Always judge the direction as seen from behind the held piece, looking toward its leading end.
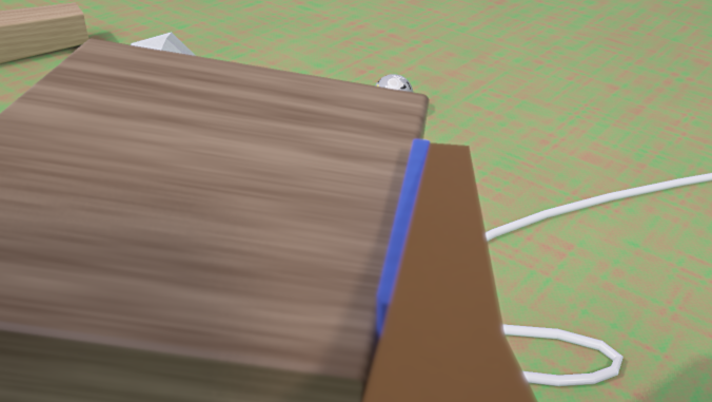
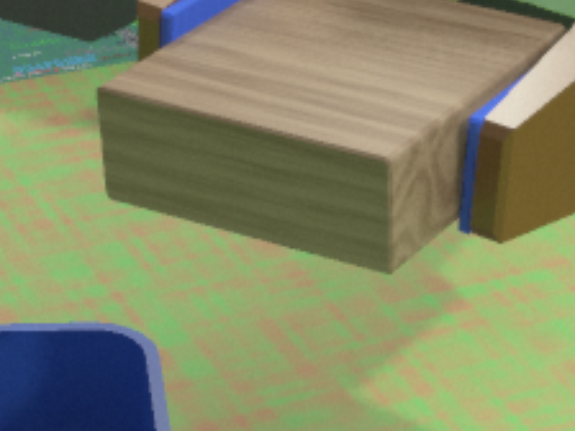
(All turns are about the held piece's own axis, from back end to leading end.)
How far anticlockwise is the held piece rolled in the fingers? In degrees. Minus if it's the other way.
-5.8
